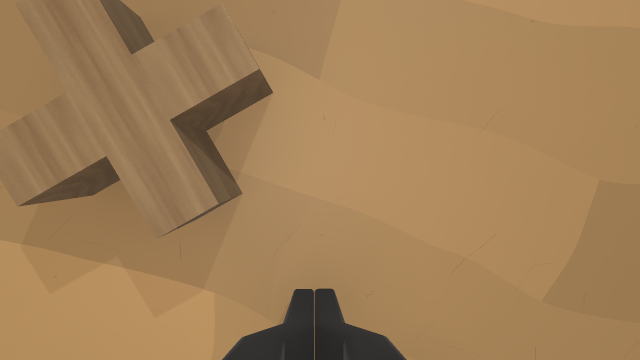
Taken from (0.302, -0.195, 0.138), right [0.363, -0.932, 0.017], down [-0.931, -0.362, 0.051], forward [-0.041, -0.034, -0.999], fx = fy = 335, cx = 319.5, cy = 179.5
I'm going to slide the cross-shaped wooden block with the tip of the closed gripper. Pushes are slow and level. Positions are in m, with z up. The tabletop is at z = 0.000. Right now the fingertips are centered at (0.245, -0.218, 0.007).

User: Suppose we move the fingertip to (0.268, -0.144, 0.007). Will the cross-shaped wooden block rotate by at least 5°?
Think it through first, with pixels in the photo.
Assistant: The push goes from (314, 316) to (158, 196).
In the photo, it goes mostly left.
The center of mass is at (147, 114). Projected to the push's height, it's at (160, 117).
The push's line passes below the center of mass.
Pushing left, below the center of mass, turns it clockwise.
Answer: Yes

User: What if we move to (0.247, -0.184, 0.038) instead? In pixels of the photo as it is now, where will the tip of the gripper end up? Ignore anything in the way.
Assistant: (214, 318)

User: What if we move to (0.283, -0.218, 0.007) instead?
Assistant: (349, 226)

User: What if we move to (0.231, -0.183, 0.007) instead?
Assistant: (219, 317)
